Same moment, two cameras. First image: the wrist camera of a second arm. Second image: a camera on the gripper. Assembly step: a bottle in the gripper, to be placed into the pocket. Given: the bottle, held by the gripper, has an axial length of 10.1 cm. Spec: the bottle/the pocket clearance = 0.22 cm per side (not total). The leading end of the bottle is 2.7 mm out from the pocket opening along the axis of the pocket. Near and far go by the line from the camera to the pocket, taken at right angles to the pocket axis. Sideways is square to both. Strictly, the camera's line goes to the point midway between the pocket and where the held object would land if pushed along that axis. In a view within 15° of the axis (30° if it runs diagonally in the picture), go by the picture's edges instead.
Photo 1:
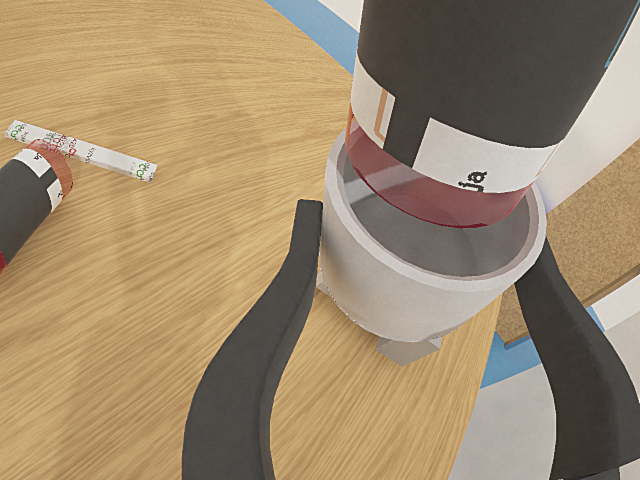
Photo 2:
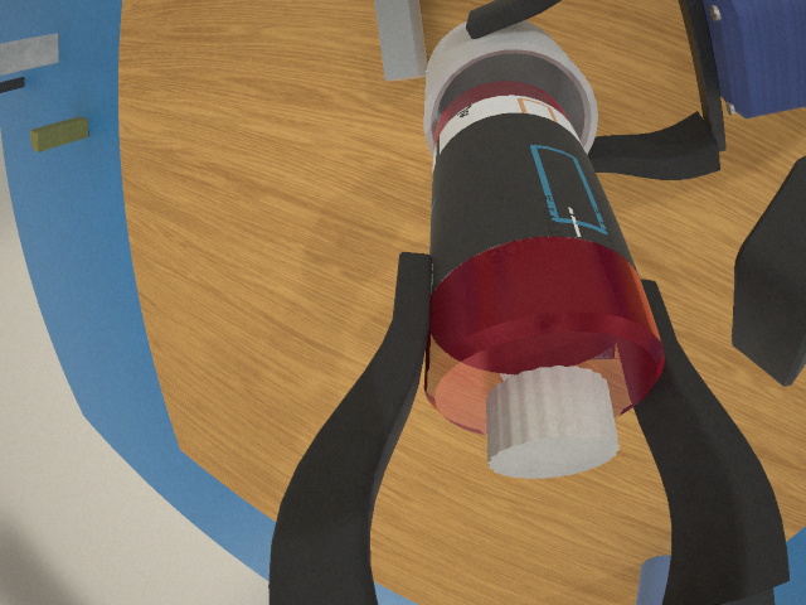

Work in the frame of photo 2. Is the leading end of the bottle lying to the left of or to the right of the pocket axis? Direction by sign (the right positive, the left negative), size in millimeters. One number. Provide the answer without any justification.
-4.5
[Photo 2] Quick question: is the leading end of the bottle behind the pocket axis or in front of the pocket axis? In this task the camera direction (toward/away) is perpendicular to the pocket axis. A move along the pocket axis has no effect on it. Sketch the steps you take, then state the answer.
Photo 2: leading end at (503, 142), pocket at (512, 126)
Photo 1: leading end at (436, 156), pocket at (445, 180)
Let g be the gap along the axis, d the offset away from photo 2's camera, and s the offset to the right in photo 2
s ≈ -4.5 mm
In photo 2 it looks 4.1 mm out along the axis: 0.48 g + 0.88 d + 0.03 s = 4.1
In photo 1 it looks 4.2 mm out along the axis: 0.73 g - 0.21 d - 0.65 s = 4.2
Solving: g = 2.7 mm, d = 3.3 mm
So: Behind
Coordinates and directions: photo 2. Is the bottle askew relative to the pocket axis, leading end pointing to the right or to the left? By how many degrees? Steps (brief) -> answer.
Leading end at (503, 142)
50 mm back along its center line: (525, 247)
If it were straight, that would be at (528, 246)
The difference has a component of 3.3 px to the left
At about 4.18 px/mm, that's 3.3 / 4.18 = 0.8 mm
Its rear end leans asin(0.8 / 50) = 1° that way, so its leading end points to the right
So: Right, 1°
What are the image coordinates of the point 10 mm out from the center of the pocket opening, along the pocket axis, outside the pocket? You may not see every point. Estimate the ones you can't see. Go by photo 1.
(459, 150)
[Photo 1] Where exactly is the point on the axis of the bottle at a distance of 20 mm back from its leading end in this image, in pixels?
(462, 88)
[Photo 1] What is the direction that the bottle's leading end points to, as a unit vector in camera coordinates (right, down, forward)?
[-0.07, 0.53, 0.85]
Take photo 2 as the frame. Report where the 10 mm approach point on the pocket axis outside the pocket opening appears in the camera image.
(517, 140)
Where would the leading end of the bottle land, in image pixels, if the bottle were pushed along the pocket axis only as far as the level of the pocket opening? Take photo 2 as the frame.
(502, 138)
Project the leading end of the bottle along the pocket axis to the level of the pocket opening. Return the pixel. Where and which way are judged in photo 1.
(432, 163)
